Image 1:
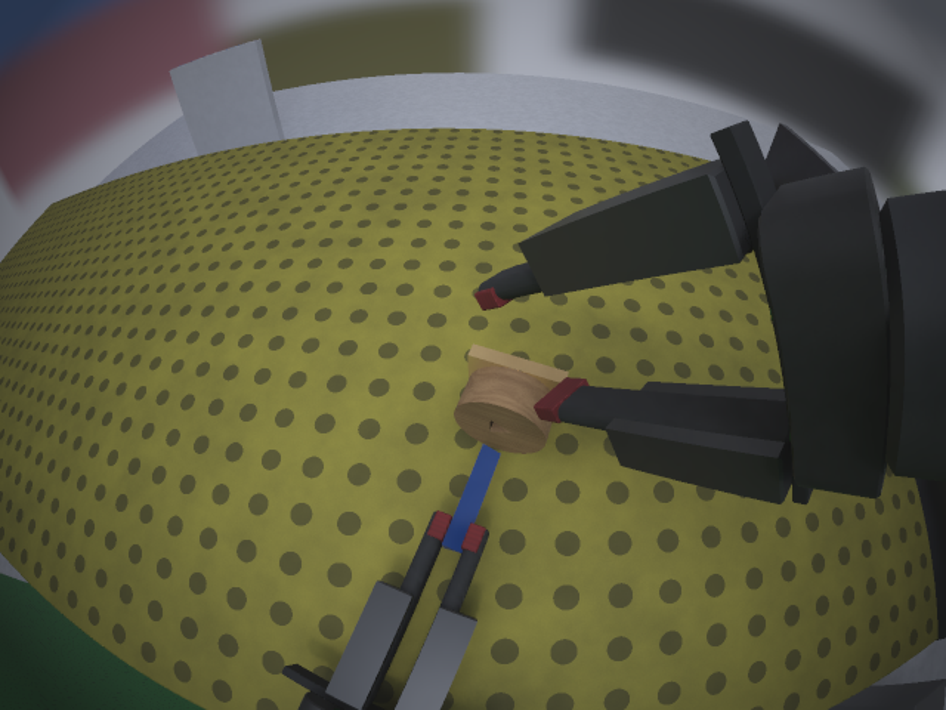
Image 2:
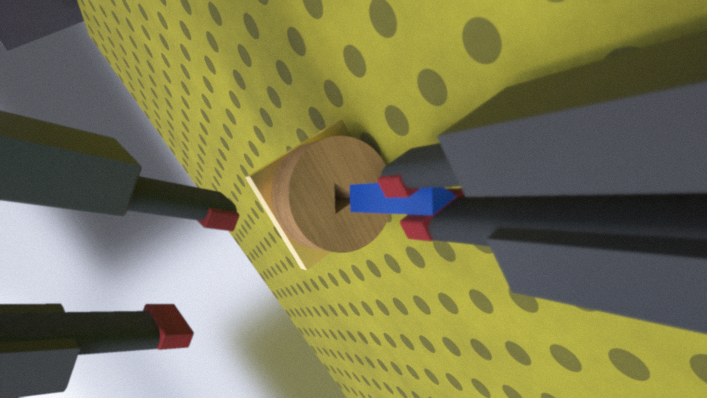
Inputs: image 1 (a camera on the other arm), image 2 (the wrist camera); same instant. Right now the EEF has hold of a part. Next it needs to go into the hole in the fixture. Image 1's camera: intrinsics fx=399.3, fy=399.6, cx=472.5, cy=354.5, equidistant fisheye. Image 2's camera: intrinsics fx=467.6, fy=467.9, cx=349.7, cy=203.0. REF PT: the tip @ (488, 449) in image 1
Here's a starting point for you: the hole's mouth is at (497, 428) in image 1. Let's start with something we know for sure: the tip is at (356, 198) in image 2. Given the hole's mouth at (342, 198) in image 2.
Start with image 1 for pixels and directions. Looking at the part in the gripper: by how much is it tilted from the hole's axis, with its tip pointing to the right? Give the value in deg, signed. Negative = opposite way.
0
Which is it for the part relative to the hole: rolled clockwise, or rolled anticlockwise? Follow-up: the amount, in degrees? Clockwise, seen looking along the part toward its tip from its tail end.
0 degrees
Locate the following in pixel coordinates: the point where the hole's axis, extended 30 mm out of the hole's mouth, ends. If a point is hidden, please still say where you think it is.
(480, 470)
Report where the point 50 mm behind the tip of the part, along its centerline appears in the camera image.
(459, 524)
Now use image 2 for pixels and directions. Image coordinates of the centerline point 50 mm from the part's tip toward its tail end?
(416, 197)
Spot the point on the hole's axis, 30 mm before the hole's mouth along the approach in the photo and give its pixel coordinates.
(371, 197)
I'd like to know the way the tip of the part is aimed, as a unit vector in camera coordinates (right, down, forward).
[-0.47, 0.00, 0.88]
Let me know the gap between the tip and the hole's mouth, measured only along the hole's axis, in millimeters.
16 mm
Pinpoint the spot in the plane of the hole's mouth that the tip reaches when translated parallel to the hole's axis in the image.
(342, 198)
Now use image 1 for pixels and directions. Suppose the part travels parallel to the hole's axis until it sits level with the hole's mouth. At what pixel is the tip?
(497, 428)
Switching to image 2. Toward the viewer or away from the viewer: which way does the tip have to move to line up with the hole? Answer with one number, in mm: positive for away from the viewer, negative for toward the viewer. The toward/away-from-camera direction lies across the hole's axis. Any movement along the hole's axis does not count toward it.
0
